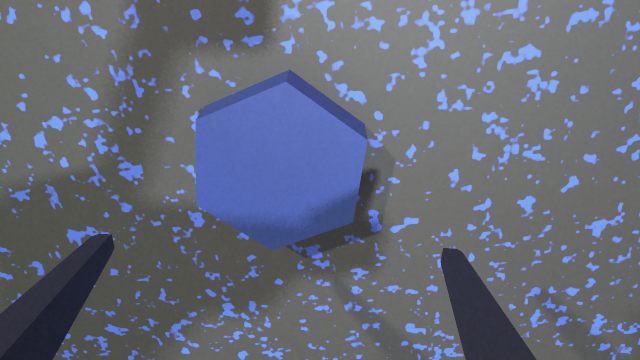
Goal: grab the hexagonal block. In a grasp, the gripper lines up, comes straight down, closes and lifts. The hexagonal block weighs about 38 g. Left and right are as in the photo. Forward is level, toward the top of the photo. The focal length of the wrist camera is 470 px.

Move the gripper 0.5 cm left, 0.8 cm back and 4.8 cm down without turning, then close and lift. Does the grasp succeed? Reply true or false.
false

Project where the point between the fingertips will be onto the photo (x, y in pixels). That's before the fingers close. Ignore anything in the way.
(276, 180)
